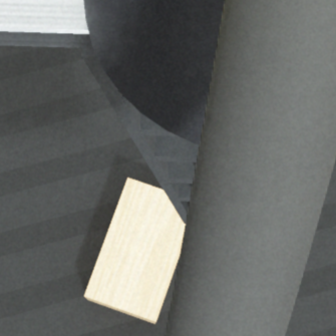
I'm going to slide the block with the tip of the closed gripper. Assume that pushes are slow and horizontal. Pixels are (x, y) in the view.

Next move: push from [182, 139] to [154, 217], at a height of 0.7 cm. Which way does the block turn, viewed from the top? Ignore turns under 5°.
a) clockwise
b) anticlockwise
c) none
c
